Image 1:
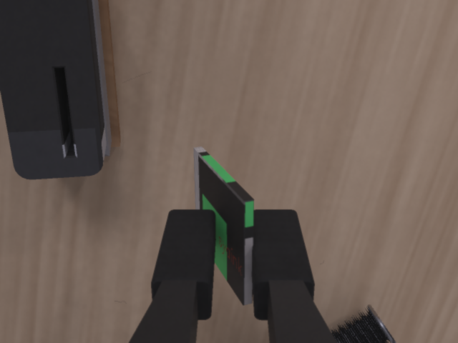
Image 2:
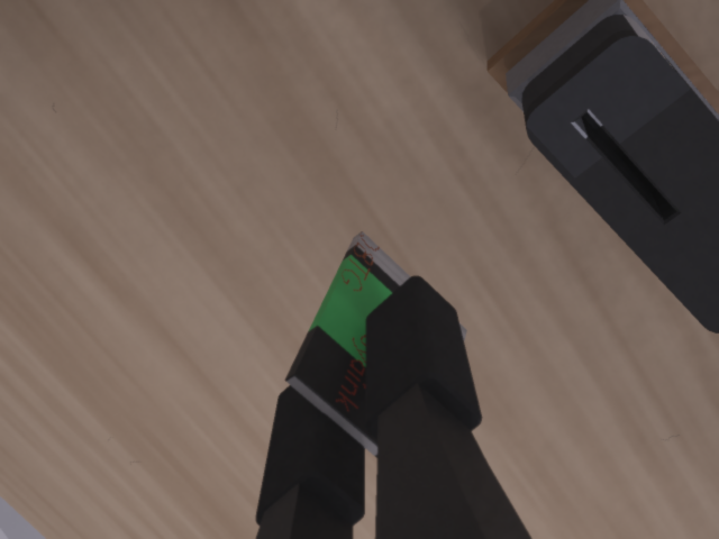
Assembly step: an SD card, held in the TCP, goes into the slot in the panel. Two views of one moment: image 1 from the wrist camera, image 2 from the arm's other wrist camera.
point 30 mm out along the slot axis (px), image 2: (662, 252)
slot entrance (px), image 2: (627, 168)

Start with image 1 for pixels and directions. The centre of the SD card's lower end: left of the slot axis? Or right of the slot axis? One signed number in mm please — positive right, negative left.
34.8

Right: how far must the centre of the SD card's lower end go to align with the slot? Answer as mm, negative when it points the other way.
-34.8
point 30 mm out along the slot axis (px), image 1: (47, 152)
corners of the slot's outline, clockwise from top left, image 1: (53, 68), (64, 67), (75, 156), (65, 156)
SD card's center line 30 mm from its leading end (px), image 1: (244, 250)

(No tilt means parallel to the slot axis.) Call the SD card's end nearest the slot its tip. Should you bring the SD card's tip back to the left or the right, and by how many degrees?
The right, 12°

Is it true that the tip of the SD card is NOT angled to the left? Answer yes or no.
no
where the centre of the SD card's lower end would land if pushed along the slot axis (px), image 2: (420, 224)

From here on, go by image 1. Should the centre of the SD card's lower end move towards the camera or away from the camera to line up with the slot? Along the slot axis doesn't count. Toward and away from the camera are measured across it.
towards
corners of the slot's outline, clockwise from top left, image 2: (575, 122), (587, 112), (677, 212), (664, 221)
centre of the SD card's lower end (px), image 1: (198, 191)
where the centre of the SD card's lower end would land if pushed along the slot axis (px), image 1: (190, 160)
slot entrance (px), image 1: (64, 113)
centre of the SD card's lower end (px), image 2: (411, 284)

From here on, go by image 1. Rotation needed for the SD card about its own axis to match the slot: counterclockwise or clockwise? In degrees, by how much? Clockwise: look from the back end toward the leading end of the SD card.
0°
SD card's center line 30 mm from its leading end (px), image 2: (361, 424)
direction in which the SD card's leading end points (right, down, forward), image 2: [0.27, -0.60, 0.76]

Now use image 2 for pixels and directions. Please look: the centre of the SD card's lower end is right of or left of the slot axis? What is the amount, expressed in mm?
left, 36.3 mm

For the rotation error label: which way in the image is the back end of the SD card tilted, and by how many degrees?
Left, 10°

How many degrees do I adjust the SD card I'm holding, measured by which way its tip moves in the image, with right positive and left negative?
-10°
